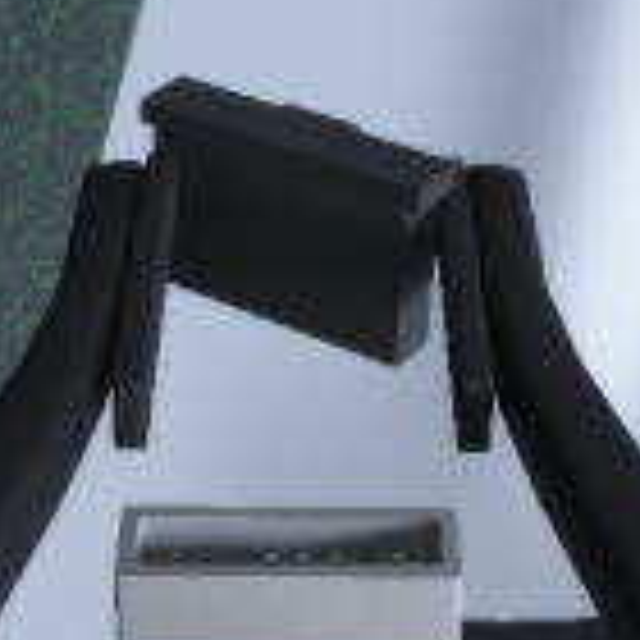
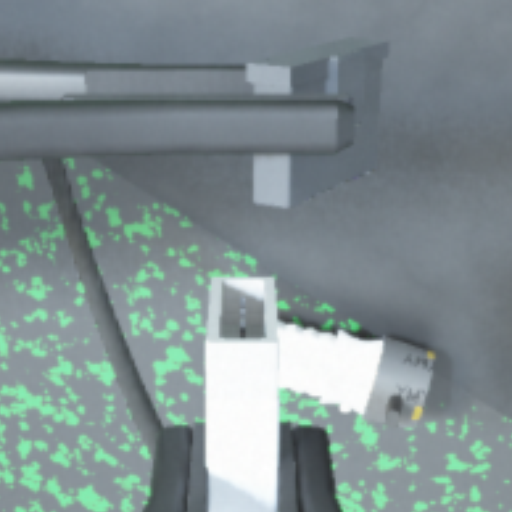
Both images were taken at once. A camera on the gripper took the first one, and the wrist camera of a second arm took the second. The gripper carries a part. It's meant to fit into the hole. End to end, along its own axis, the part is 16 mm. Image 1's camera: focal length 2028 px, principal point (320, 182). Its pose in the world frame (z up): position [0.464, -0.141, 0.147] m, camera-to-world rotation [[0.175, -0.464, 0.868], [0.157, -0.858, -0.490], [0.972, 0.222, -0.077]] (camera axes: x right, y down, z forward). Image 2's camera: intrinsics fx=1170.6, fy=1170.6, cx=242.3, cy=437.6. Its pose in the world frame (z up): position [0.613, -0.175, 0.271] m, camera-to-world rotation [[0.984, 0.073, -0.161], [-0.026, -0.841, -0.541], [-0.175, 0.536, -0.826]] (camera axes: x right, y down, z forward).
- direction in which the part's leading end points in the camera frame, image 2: [0.00, 0.90, 0.45]
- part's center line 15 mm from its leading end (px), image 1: (294, 138)
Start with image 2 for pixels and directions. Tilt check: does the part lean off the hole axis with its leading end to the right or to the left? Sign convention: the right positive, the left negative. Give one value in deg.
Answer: 0
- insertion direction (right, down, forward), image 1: [-0.01, 0.88, 0.47]
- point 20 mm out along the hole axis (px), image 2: (242, 148)
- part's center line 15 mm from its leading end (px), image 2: (322, 58)
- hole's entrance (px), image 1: (288, 540)
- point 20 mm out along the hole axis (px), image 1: (290, 322)
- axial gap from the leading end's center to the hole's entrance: 15.4 mm
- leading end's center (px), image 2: (317, 185)
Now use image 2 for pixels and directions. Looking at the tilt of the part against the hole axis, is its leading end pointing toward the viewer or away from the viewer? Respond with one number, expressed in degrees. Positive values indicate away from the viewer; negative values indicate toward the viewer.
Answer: 2
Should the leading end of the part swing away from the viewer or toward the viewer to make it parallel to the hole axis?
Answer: toward
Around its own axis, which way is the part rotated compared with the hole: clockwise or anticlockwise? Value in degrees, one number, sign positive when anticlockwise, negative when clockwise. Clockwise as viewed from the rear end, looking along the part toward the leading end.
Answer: -32
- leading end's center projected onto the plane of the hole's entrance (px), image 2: (314, 306)
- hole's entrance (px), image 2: (242, 307)
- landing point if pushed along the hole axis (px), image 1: (285, 470)
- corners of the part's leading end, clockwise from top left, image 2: (251, 203), (343, 164), (377, 169), (288, 210)
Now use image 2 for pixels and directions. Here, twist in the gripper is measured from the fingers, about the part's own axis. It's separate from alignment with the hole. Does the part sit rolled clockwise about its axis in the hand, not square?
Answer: yes
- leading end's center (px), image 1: (286, 309)
